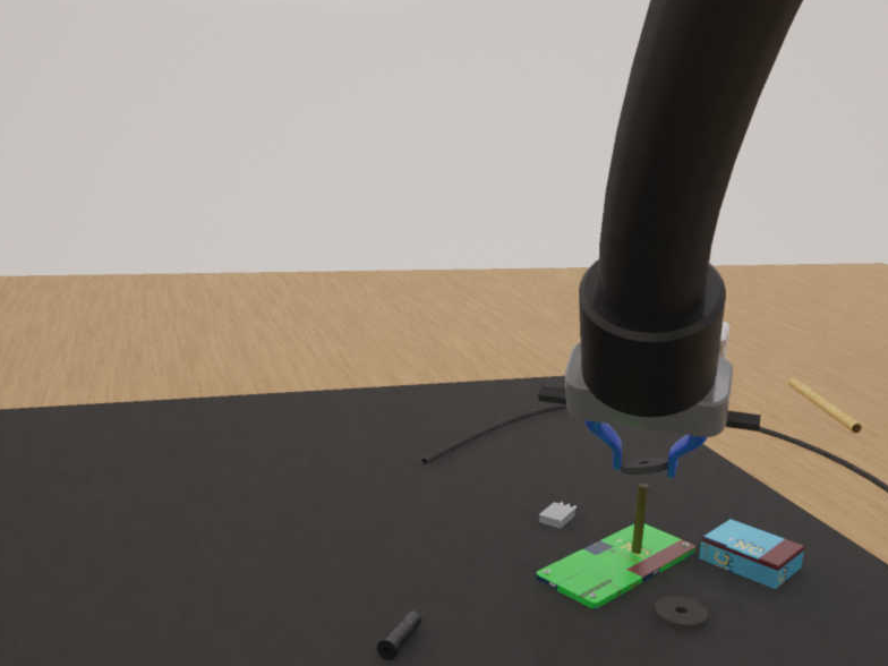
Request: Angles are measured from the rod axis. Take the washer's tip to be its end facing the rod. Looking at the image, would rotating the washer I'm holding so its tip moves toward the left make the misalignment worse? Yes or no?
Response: No
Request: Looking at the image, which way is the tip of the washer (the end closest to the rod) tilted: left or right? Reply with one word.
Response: right
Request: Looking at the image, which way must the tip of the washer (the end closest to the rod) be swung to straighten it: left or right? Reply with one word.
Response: left
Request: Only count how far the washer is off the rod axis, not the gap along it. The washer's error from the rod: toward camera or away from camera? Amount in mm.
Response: Away from camera, 3.0 mm.
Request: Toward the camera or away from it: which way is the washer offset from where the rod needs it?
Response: Away
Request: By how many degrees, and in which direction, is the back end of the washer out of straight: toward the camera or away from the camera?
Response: 10.2°, away from the camera
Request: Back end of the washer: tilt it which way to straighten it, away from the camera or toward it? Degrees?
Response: Toward the camera, 10.2°
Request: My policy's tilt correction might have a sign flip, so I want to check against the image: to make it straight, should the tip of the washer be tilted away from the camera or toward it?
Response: The tip should be tilted away from the camera.
